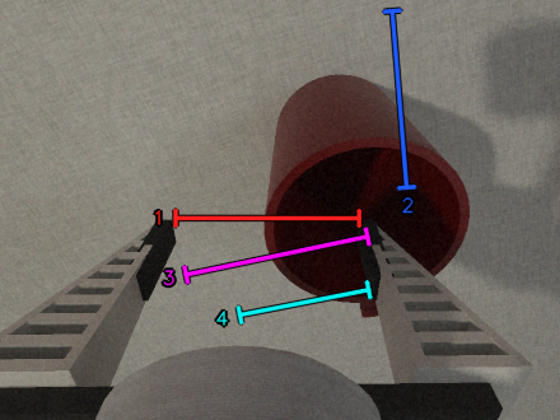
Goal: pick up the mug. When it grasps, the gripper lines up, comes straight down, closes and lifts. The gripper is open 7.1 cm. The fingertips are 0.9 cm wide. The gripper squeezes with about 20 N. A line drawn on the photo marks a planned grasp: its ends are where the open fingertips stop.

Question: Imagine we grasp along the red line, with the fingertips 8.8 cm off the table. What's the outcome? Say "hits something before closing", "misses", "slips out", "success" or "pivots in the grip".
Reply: success
